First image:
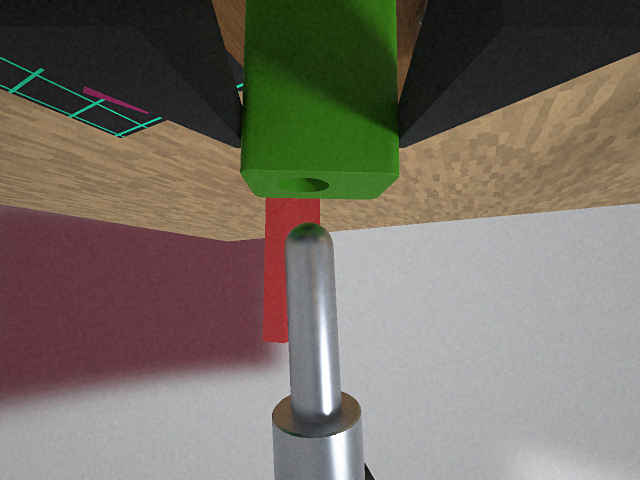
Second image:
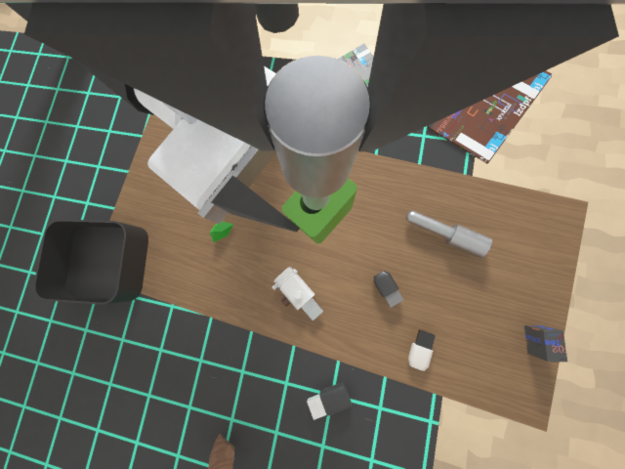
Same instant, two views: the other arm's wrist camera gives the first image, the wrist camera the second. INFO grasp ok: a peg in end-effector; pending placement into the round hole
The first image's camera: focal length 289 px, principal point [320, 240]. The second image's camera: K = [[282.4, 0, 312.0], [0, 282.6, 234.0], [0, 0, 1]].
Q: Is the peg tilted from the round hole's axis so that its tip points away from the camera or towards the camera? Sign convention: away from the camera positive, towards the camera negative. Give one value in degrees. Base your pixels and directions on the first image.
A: -3
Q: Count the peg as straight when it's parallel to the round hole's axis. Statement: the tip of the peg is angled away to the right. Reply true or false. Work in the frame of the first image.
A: false
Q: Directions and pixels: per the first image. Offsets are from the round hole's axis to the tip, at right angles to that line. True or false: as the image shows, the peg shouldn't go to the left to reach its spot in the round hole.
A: False
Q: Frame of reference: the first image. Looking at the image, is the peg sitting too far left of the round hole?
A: No
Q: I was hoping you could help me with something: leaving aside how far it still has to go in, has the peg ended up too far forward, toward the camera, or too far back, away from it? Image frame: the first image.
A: back
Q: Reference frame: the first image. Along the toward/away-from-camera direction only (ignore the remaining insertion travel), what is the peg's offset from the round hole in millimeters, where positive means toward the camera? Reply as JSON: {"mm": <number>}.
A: {"mm": -3.3}
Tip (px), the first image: [307, 222]
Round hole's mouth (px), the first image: [303, 185]
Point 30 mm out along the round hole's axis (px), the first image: [302, 283]
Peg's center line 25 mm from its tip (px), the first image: [311, 302]
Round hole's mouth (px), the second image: [311, 202]
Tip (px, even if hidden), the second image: [316, 199]
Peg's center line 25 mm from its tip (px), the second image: [316, 187]
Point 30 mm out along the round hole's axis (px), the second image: [307, 189]
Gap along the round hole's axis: 11.1 mm
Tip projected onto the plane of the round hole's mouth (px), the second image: [317, 203]
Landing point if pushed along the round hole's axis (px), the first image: [308, 188]
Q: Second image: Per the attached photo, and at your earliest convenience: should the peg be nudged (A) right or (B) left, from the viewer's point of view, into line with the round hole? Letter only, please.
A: B
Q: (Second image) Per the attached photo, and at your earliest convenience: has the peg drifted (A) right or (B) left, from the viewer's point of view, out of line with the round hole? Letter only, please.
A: A
